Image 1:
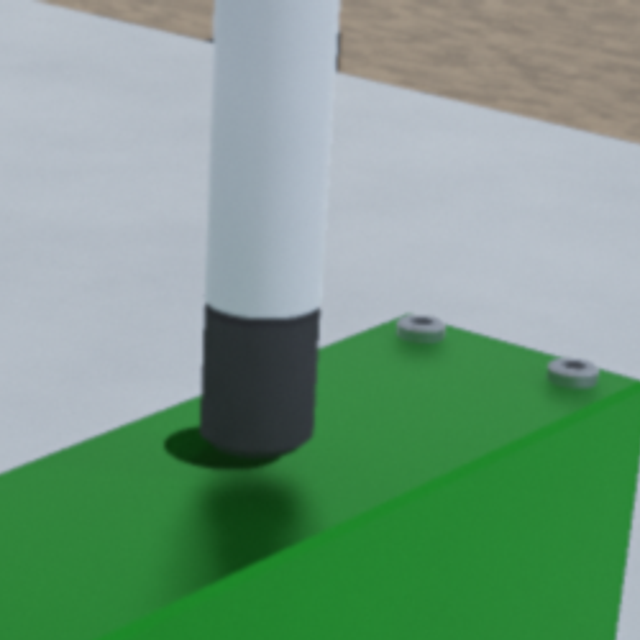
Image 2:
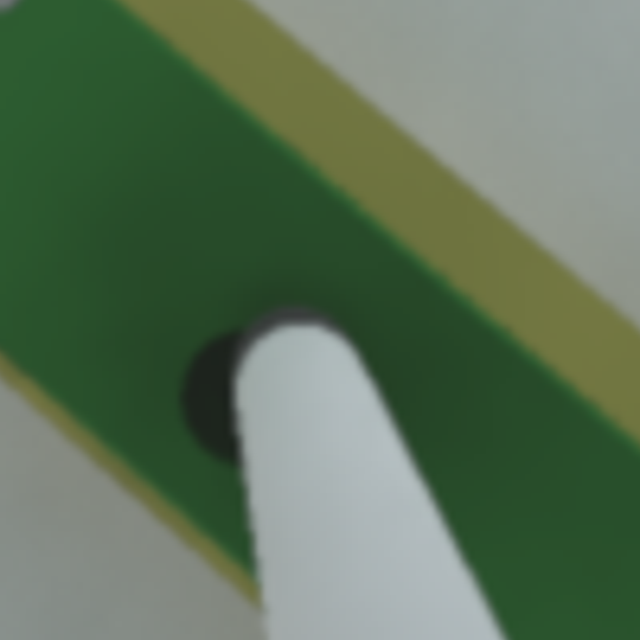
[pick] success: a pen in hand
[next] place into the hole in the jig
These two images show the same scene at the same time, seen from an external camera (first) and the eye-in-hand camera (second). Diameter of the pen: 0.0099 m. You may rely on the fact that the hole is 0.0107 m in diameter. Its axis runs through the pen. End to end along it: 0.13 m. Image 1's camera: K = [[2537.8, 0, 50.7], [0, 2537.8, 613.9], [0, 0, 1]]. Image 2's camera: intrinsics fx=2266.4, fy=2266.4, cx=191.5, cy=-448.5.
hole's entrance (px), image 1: (223, 447)
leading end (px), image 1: (256, 440)
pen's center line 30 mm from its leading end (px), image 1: (272, 98)
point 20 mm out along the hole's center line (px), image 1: (237, 228)
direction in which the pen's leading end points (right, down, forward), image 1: [-0.01, 0.90, 0.45]
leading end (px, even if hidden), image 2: (294, 368)
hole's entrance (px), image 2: (245, 397)
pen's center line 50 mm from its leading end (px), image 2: (331, 489)
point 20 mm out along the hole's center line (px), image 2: (247, 435)
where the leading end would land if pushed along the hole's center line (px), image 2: (293, 365)
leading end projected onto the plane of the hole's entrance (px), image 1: (254, 465)

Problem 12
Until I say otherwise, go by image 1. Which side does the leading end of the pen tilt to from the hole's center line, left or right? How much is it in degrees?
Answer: right, 1.0°

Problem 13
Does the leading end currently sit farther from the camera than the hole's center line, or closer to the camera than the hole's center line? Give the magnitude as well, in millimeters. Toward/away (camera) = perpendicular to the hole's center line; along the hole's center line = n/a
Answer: closer, 3.8 mm

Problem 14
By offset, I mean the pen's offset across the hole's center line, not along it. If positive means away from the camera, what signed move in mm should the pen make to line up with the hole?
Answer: +3.8 mm

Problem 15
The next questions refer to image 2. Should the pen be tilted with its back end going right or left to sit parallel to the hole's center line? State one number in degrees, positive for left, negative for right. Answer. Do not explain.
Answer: 0.8

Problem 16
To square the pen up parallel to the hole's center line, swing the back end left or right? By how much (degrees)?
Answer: left, 0.8°
